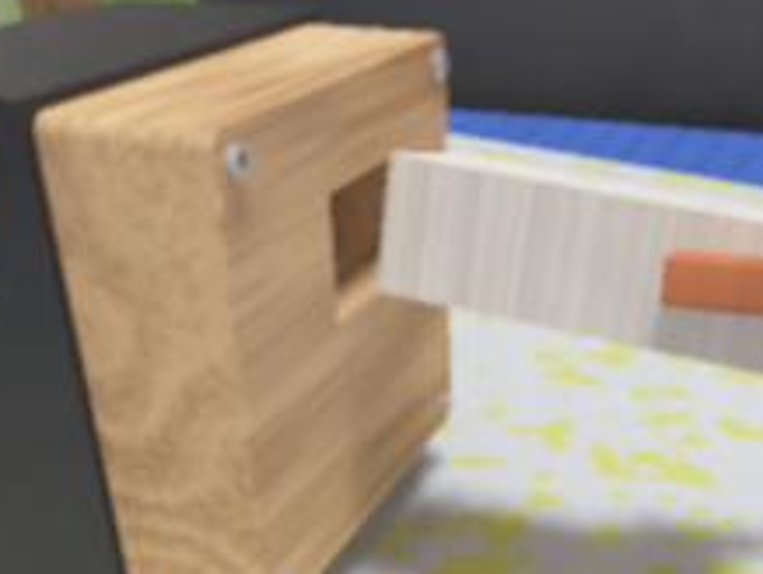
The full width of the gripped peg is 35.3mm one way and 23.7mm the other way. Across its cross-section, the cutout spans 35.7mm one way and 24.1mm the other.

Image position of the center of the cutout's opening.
(372, 233)

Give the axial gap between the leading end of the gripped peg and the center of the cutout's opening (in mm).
11.1

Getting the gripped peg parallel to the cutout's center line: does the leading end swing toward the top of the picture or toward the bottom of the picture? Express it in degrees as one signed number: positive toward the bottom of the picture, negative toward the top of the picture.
5

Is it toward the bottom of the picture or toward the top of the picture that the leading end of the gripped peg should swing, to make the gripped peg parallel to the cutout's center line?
Down

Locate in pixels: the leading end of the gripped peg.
(424, 219)

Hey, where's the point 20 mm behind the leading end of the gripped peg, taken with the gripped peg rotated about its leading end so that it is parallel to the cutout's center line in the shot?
(524, 229)

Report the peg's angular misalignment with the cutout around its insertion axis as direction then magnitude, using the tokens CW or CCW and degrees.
CW 13

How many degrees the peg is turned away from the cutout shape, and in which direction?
13° clockwise

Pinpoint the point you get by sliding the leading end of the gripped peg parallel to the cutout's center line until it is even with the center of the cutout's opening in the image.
(370, 213)

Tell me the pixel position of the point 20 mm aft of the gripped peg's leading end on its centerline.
(521, 238)

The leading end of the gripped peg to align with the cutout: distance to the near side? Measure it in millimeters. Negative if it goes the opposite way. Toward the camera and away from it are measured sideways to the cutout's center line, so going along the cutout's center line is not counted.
-1.6

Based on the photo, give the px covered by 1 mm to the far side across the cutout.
2.0
